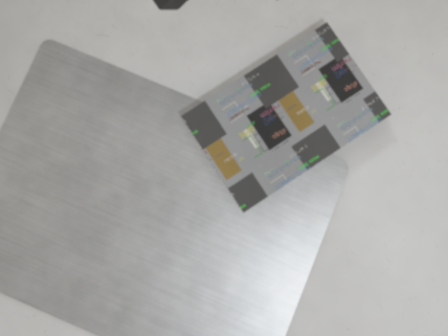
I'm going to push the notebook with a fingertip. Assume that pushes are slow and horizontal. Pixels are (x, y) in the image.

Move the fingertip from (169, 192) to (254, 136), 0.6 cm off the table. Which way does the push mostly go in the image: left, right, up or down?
right

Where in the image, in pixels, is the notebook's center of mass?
(285, 116)

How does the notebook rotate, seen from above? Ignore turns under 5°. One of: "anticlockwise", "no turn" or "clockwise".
no turn
